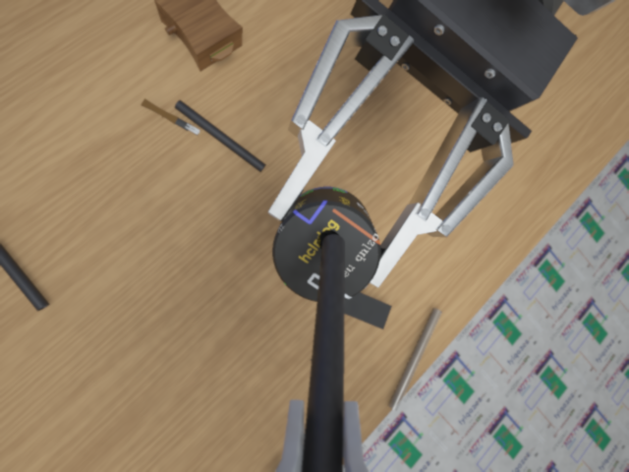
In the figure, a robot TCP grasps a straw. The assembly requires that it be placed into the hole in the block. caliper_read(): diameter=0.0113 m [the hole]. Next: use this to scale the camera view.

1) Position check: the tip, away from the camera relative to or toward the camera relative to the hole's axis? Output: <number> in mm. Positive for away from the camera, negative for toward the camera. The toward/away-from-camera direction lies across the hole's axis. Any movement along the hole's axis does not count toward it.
-3.6
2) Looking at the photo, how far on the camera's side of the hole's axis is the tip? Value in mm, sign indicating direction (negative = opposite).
+3.6
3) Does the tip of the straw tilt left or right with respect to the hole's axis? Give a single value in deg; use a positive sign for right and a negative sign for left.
+3
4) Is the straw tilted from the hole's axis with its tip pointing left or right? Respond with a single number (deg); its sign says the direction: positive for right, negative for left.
+3
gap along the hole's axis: 14.6 mm
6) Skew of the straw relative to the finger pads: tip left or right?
right
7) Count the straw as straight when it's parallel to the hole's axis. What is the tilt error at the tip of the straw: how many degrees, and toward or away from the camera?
18° toward the camera
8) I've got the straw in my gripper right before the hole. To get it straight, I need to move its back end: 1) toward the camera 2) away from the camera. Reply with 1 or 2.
1
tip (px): (333, 243)
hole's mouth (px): (329, 240)
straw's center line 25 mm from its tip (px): (331, 284)
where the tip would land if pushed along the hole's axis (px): (333, 233)
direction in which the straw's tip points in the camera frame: [0.08, -0.59, 0.80]
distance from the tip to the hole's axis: 4.2 mm
